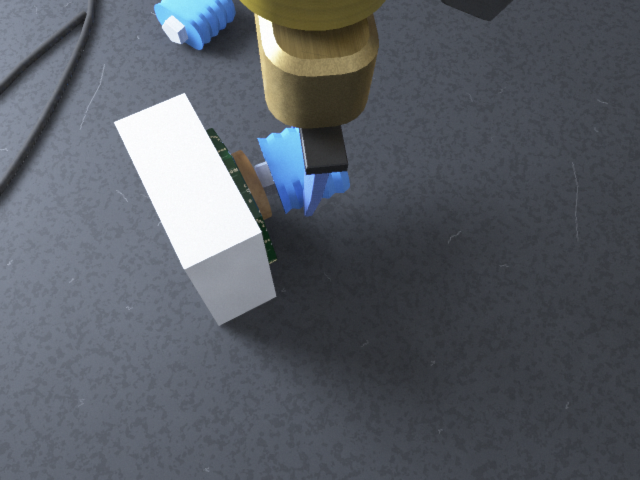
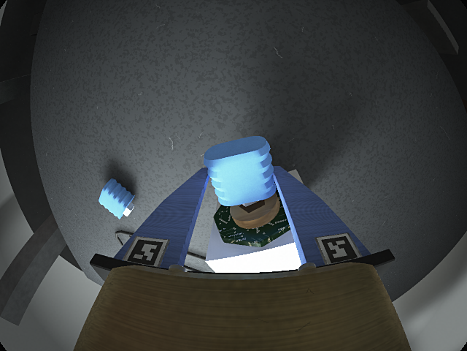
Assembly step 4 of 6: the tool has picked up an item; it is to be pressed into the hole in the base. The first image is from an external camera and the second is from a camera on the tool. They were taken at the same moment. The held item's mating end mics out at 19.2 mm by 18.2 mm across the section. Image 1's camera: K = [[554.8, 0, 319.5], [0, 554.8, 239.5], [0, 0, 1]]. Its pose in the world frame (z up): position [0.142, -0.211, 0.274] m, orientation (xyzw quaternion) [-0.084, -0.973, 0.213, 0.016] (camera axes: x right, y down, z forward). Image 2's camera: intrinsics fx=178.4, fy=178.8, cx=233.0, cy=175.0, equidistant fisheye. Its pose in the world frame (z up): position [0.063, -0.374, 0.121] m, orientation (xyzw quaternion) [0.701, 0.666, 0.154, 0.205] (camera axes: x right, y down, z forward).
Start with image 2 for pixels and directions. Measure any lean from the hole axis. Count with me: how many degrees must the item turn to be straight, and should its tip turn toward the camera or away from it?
6.7 degrees, toward the camera.
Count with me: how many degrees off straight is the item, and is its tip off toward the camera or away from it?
6.7 degrees, away from the camera.
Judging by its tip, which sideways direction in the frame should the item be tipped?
Right
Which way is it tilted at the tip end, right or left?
left
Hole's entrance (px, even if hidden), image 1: [255, 183]
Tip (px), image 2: [248, 198]
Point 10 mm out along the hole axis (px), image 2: [248, 193]
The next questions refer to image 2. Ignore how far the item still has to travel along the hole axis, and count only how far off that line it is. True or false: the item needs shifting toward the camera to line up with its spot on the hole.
True
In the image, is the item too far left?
Yes
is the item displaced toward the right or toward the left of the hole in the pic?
toward the left
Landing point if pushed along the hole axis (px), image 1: [254, 183]
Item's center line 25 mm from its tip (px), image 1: [300, 165]
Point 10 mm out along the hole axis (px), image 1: [271, 176]
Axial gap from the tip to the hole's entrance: 3 mm
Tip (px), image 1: [259, 180]
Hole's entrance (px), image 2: [252, 202]
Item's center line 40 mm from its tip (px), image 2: [236, 155]
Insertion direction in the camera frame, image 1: [-0.88, 0.44, -0.20]
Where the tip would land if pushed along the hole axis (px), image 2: [249, 201]
